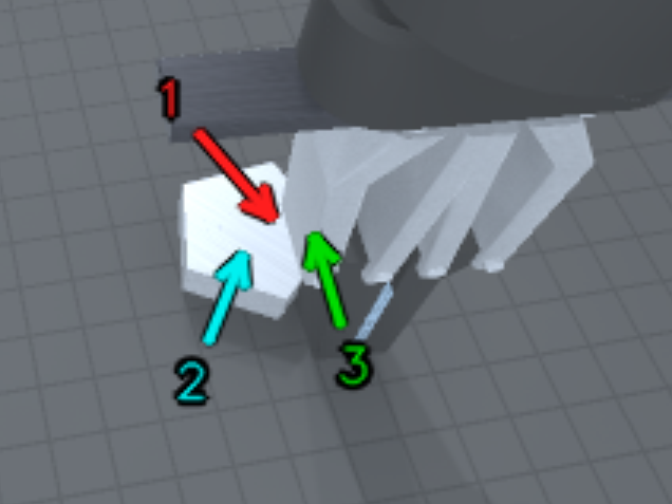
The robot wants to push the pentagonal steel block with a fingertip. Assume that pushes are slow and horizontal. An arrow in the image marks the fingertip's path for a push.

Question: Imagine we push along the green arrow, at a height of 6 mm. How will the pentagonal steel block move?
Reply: It slides, and turns counterclockwise by about 30° (seen from above).
